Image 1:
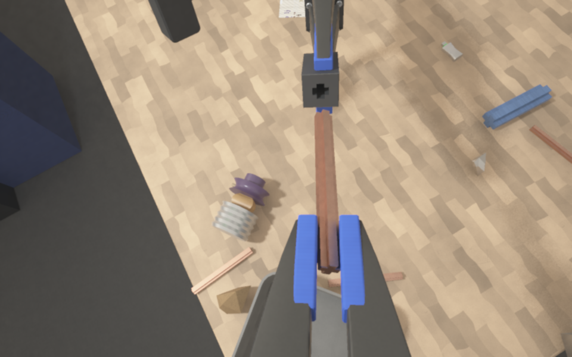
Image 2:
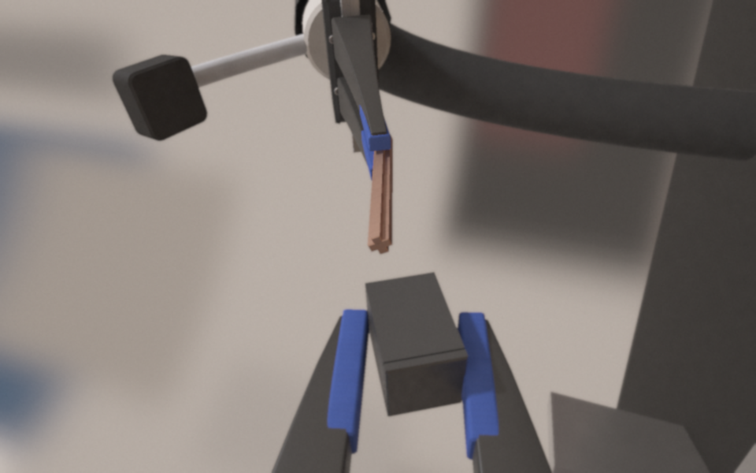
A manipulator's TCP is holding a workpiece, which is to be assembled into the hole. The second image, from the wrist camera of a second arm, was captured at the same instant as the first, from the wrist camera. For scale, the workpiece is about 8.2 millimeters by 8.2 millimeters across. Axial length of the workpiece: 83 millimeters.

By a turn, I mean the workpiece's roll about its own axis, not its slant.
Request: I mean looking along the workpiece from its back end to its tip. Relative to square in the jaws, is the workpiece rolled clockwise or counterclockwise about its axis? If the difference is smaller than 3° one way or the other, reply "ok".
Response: clockwise
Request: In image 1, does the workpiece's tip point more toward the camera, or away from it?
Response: away
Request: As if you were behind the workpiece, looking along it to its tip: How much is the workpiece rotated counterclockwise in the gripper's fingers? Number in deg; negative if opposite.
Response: -22
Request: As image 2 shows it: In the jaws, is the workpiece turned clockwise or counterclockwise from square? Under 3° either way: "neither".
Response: counterclockwise
